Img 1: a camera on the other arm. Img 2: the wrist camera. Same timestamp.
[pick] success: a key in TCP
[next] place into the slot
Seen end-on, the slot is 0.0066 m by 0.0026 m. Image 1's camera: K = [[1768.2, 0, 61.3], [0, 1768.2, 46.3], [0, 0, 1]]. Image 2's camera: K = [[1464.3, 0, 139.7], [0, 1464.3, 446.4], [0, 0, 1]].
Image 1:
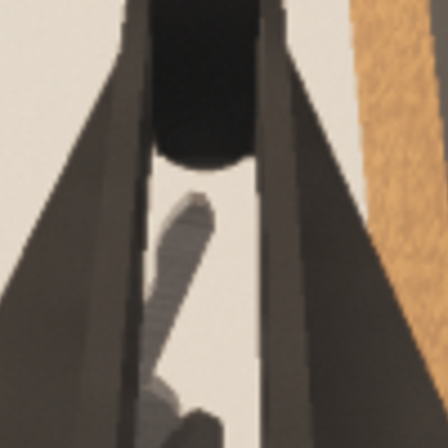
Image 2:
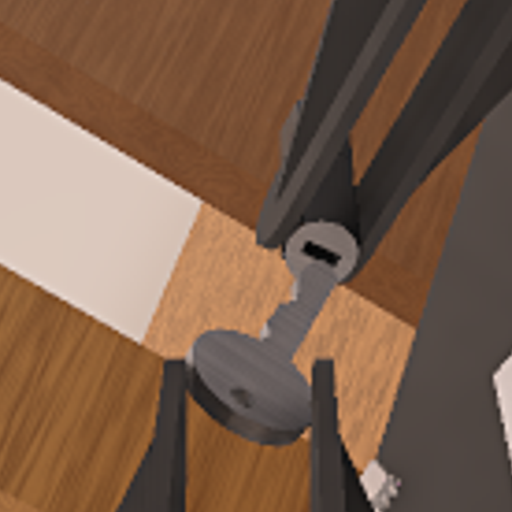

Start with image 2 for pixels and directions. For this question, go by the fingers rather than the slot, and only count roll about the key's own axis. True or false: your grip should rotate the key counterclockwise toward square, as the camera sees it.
True
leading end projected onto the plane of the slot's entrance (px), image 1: [197, 146]
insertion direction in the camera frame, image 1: [-0.05, -0.79, -0.62]
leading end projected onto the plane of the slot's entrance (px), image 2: [322, 244]
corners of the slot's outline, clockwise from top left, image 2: [307, 239], [342, 255], [334, 268], [299, 252]
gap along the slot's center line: 8.2 mm
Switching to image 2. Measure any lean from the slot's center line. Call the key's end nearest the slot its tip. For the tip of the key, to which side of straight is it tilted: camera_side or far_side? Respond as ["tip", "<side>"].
["tip", "far_side"]
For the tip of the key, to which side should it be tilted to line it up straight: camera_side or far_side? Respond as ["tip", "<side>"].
["tip", "camera_side"]
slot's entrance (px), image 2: [321, 254]
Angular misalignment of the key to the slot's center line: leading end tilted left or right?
right
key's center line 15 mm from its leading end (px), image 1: [163, 281]
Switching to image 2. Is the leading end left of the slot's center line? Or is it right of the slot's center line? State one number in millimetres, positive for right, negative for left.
0.2
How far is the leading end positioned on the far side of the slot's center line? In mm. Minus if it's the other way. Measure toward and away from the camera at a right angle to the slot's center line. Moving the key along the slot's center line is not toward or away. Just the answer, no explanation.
-1.9
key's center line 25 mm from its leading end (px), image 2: [283, 331]
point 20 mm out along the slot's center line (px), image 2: [324, 315]
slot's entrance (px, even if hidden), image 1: [204, 136]
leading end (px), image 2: [323, 268]
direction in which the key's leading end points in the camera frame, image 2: [0.33, -0.48, 0.81]
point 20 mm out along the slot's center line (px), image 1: [204, 259]
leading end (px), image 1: [197, 198]
